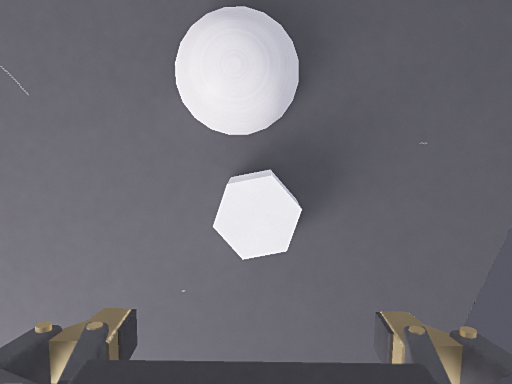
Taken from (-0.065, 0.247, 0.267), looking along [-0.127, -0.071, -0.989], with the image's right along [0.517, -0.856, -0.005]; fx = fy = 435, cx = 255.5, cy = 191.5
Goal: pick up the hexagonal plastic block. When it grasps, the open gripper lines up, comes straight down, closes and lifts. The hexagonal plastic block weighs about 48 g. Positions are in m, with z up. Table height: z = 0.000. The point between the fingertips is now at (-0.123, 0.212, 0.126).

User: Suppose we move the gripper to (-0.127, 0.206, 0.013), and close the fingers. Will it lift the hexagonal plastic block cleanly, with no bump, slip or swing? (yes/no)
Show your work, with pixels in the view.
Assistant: Open fingertips: (195, 251) and (330, 253)
Their height above the table: 0.013 m
Way in: clear.
The fingers overlap it by 0.021 m from their tips.
They only catch its edge, so the first finger pushes it aside.
Answer: no
